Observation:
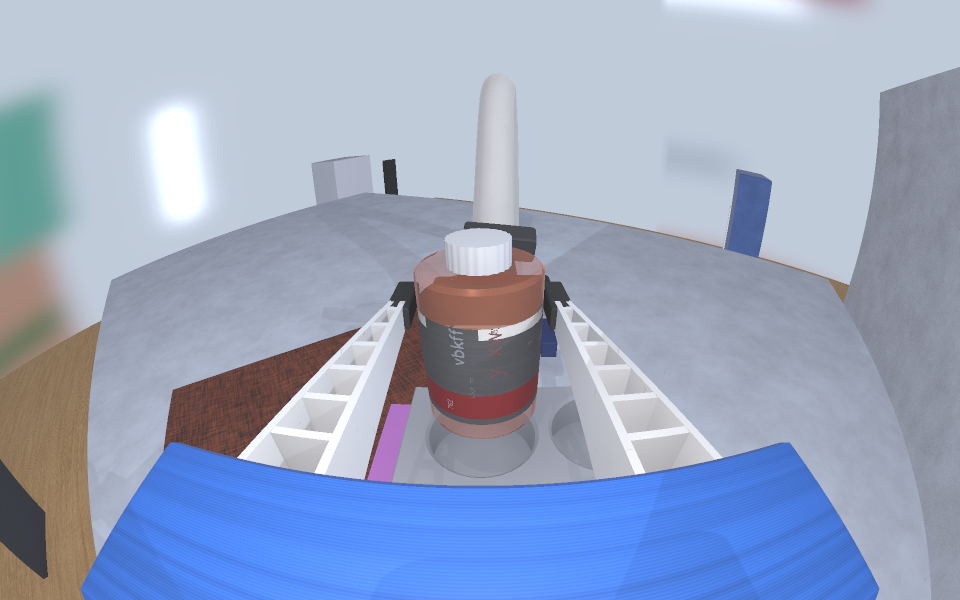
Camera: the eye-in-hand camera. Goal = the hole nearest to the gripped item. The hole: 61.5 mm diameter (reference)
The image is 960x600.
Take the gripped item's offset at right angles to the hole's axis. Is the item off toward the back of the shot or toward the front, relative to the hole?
Toward the back
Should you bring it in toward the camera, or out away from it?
In toward the camera
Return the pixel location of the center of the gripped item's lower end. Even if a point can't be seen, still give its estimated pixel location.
(483, 402)
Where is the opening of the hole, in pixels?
(481, 432)
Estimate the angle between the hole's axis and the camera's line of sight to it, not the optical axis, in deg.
42°
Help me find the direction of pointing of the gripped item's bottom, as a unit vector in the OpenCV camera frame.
[0.03, 0.89, 0.45]
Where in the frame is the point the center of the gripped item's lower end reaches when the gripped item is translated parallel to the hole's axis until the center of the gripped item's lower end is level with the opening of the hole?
(483, 425)
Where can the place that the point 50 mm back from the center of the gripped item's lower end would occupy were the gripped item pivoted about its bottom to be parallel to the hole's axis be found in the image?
(480, 325)
